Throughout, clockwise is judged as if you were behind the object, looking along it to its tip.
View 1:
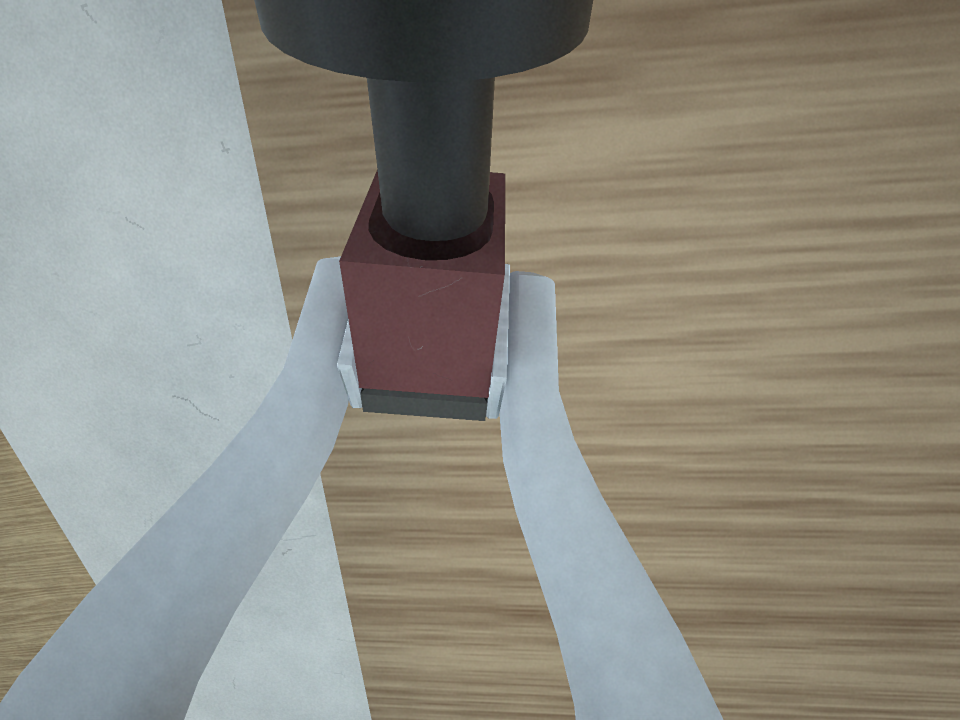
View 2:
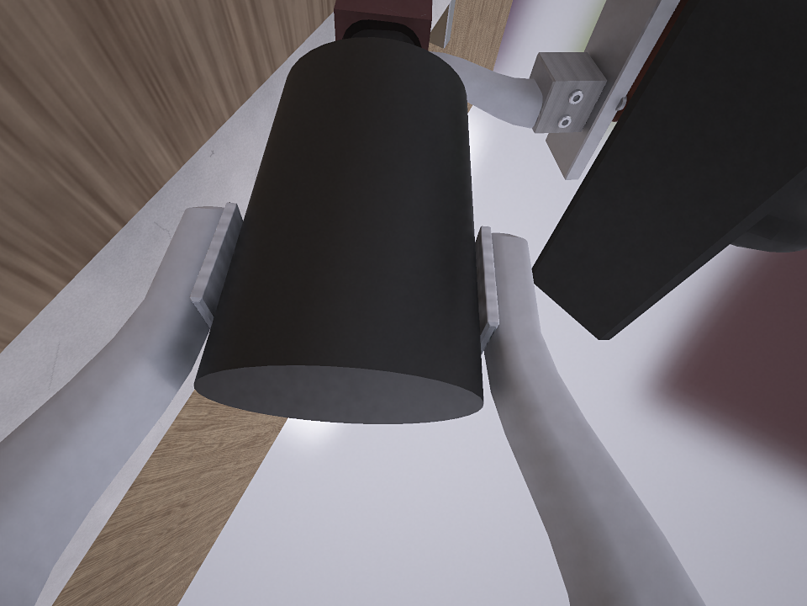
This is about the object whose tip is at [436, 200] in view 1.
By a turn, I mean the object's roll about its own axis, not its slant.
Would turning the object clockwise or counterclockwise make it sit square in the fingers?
Clockwise
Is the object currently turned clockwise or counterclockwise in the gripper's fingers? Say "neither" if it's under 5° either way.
neither
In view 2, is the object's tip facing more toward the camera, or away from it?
Away
